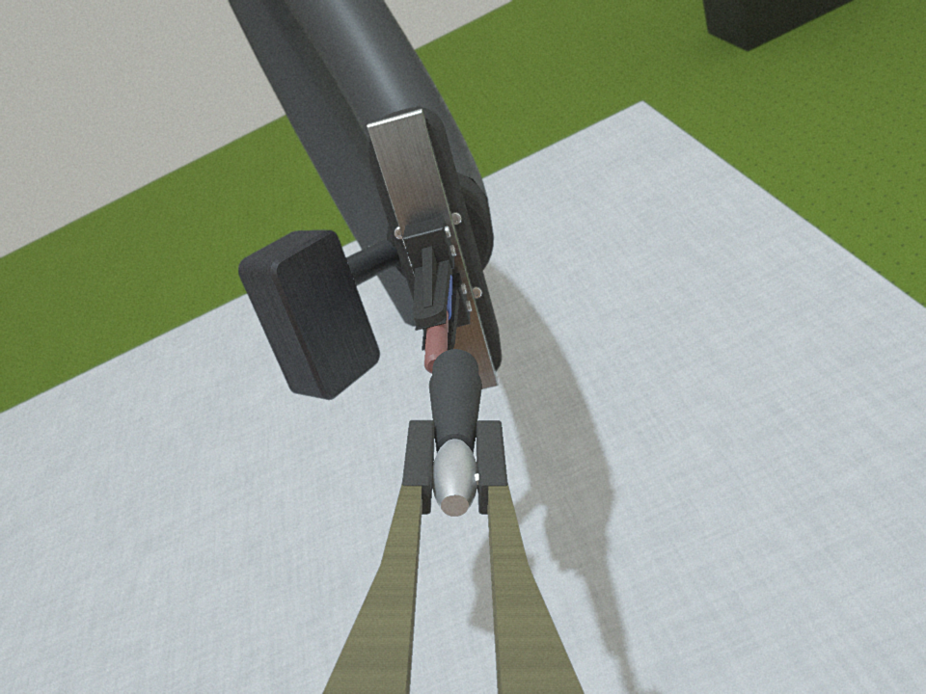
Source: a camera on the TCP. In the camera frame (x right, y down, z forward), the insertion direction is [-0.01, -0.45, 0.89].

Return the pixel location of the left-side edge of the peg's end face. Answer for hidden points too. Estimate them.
(427, 365)
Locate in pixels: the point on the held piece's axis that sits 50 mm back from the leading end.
(455, 468)
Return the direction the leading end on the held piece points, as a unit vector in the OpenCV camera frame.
[-0.01, -0.45, 0.89]
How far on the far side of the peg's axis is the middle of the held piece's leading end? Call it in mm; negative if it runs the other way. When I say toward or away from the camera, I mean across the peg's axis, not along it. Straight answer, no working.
0.5
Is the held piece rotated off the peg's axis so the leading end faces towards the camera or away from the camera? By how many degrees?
0°
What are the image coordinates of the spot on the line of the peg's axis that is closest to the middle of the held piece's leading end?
(435, 367)
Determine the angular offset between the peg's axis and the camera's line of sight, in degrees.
28°
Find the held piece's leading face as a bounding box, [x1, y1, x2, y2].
[432, 348, 478, 388]
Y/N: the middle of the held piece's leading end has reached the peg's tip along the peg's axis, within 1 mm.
Yes
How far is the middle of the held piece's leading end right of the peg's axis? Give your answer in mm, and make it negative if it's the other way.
6.3
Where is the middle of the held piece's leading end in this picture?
(455, 369)
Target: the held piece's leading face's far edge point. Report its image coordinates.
(454, 389)
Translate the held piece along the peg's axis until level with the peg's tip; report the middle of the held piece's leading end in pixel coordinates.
(455, 368)
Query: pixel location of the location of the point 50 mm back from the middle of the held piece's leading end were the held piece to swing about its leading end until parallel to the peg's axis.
(455, 468)
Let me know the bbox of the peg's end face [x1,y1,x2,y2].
[427, 359, 442, 372]
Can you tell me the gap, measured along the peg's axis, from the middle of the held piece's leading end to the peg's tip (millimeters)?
0.6 mm
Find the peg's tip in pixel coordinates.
(435, 366)
